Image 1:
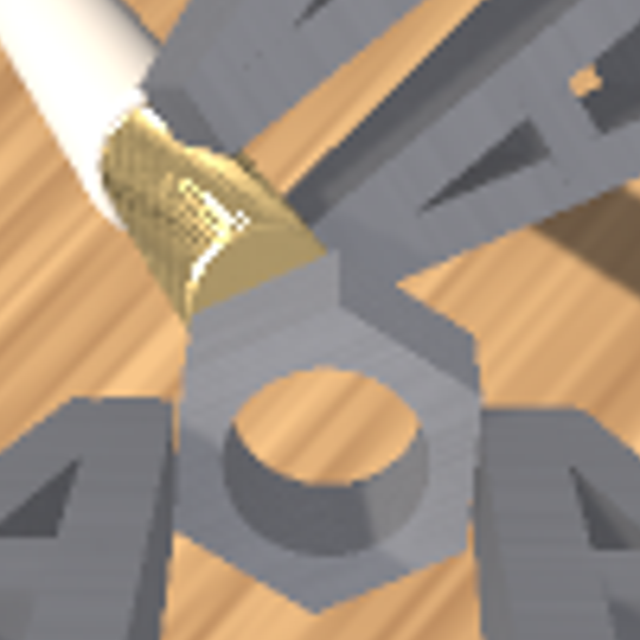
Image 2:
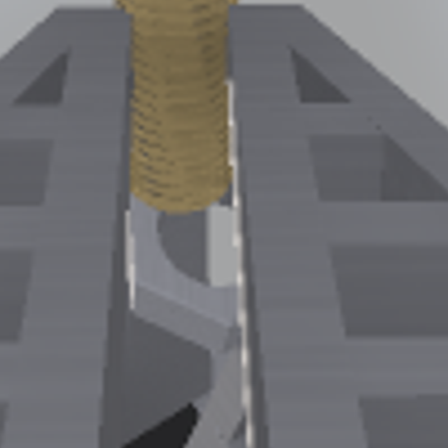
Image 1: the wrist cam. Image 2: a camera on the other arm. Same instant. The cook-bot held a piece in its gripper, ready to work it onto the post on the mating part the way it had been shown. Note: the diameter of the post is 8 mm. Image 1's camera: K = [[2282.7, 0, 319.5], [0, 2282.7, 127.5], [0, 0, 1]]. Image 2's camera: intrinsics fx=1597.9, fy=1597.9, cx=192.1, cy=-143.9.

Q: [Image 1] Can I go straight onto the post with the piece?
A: Not yet. Swing the piece's rear end 15° to the right and 5° toward the top of the picture, pivoting on its leading end. Shift the piece 1.3 mm to the left and 2.5 mm toward the top of the picture. Then slide it straight on.
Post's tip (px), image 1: (265, 301)
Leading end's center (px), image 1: (327, 396)
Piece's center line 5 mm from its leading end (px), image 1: (326, 445)
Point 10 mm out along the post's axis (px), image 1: (316, 370)
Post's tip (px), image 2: (178, 170)
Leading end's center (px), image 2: (218, 226)
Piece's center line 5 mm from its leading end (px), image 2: (212, 250)
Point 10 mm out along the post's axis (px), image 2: (179, 255)
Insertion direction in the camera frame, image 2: [0.00, -0.76, -0.65]
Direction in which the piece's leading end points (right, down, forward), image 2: [0.07, -0.56, -0.82]
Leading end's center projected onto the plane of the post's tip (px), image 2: (219, 167)
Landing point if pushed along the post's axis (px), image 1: (292, 348)
